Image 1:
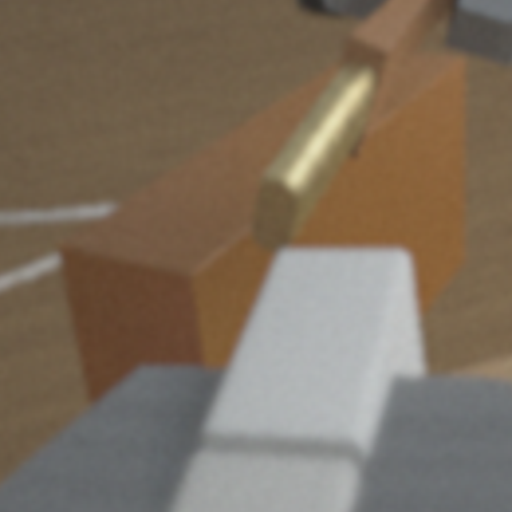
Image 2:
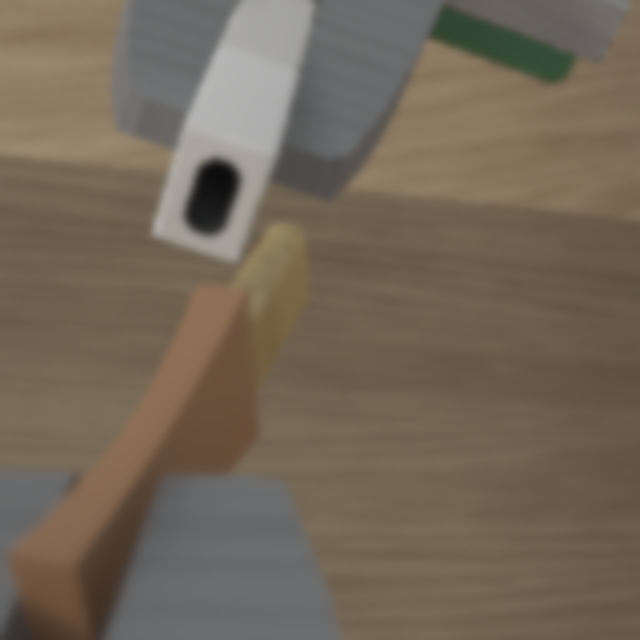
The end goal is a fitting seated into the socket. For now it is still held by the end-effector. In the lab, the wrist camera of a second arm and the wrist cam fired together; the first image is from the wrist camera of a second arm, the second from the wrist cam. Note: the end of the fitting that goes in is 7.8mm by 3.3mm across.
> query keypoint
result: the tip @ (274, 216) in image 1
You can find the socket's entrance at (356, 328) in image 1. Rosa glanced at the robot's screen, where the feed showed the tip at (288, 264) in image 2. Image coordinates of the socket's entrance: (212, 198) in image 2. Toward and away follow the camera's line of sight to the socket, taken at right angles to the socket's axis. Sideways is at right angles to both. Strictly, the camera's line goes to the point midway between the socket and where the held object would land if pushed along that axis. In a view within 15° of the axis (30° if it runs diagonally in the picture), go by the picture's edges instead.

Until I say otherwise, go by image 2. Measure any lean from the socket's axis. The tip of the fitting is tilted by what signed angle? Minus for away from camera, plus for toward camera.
-7.1°

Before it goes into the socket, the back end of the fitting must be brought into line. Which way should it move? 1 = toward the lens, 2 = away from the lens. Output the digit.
2

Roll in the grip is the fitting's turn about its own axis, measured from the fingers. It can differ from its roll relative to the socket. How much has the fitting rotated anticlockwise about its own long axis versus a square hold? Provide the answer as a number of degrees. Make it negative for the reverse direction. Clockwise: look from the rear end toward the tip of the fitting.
-0.3

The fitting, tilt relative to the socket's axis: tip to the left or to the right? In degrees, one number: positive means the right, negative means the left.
10.3

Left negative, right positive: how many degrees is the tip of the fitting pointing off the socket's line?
10.3°

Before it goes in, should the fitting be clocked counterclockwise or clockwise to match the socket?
clockwise

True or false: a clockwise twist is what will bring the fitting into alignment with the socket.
True

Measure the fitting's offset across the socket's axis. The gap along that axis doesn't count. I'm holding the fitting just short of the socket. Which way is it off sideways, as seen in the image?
Right.

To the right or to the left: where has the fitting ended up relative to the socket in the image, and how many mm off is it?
To the right, 8 mm
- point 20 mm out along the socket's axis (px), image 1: (403, 175)
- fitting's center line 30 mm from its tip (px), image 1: (407, 20)
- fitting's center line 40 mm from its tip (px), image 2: (93, 595)
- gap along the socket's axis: 9 mm
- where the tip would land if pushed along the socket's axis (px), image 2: (301, 202)
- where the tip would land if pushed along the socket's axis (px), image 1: (238, 294)
